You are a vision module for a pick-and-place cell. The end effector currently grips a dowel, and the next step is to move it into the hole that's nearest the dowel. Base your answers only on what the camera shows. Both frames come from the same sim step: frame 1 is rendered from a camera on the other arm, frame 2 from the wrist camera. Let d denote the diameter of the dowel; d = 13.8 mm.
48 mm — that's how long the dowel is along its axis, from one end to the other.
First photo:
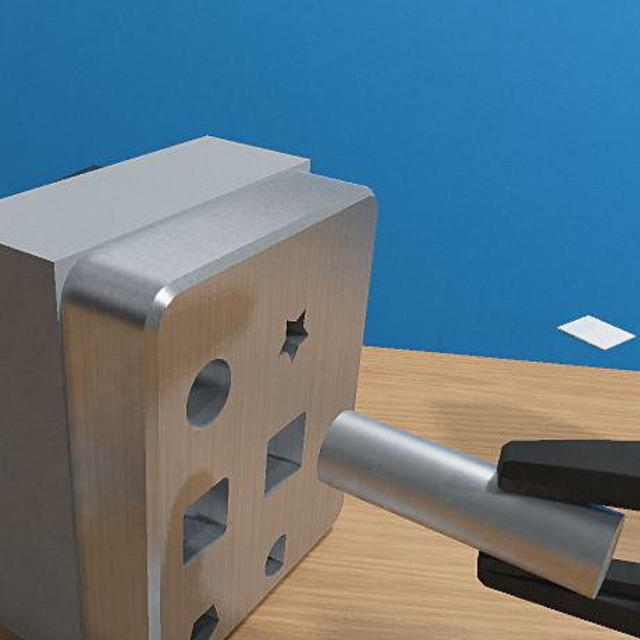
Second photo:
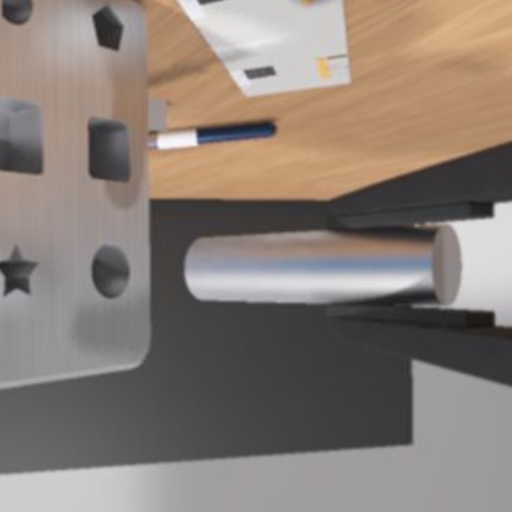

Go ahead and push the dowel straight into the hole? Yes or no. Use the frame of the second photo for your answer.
Yes. It's lined up and straight, so slide it straight in.

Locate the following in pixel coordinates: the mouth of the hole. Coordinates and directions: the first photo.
(209, 394)

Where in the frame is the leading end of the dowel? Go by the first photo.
(336, 446)

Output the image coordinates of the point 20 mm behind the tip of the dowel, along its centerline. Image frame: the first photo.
(441, 488)

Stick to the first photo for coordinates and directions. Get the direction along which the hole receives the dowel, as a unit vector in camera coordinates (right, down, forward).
[-0.83, -0.31, 0.46]

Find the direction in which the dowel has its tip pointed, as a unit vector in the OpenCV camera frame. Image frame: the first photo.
[-0.83, -0.31, 0.46]

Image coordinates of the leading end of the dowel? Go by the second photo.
(204, 268)

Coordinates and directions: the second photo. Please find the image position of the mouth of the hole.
(111, 270)

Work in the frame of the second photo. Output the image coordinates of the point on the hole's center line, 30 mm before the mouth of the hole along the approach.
(210, 269)

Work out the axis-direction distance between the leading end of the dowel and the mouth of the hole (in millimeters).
28.1

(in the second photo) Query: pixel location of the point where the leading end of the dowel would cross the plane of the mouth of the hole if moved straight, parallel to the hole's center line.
(111, 270)

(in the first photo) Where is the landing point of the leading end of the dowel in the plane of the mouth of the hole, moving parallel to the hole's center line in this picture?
(208, 395)
